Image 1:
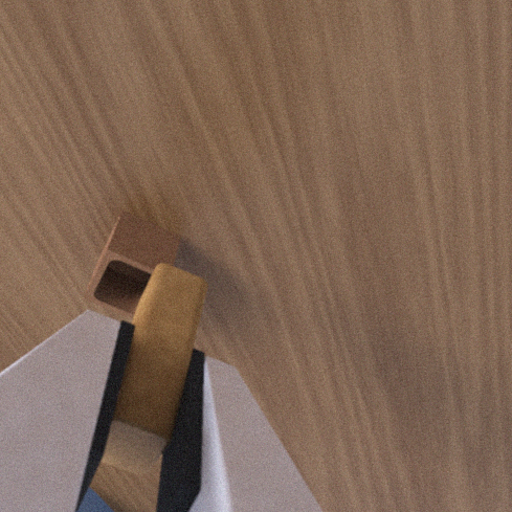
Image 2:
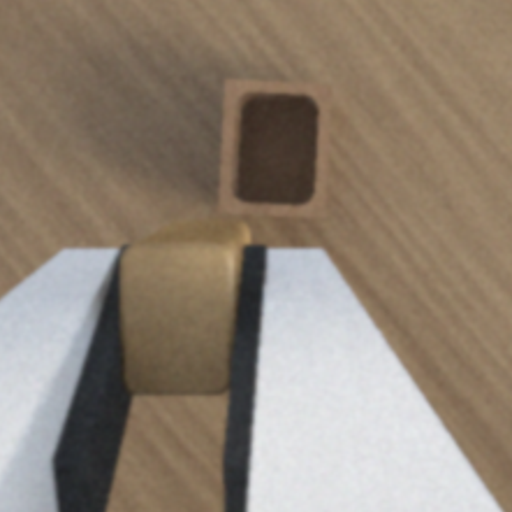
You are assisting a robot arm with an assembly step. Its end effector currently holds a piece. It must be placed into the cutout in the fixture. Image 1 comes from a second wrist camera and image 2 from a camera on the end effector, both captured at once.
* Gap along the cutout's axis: 9.9 mm
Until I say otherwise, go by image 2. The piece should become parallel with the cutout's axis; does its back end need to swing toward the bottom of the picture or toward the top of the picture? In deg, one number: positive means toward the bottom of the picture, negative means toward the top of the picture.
-2
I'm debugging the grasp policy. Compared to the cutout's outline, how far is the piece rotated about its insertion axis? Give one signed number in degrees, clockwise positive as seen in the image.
-3°
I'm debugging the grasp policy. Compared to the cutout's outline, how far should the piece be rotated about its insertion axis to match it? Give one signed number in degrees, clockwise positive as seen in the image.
3°
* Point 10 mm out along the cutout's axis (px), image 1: [112, 324]
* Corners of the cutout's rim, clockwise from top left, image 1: [111, 256], [161, 278], [137, 316], [91, 297]
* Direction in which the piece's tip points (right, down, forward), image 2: [0.00, -0.02, 1.00]
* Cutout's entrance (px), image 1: [125, 288]
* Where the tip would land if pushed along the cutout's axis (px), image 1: [183, 254]
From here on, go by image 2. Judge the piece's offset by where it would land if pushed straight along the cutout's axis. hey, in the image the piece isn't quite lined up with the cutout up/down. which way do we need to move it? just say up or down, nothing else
up
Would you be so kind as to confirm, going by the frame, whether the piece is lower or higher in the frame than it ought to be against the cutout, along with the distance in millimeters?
Lower, 14.9 mm
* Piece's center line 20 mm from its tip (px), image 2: [191, 299]
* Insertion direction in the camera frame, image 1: [0.15, -0.71, 0.68]
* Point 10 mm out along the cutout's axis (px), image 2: [271, 146]
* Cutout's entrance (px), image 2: [275, 148]
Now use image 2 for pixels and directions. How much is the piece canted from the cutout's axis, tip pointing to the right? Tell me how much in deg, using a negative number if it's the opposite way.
-1
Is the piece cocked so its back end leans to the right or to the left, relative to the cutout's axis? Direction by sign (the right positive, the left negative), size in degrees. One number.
1
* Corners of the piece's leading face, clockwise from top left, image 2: [170, 223], [245, 223], [245, 327], [170, 327]
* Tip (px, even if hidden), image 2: [208, 275]
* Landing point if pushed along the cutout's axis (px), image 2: [216, 268]
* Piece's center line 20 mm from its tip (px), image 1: [147, 380]
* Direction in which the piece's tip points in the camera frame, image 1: [0.16, -0.69, 0.71]
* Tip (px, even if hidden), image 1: [173, 292]
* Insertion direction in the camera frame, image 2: [0.02, 0.01, 1.00]
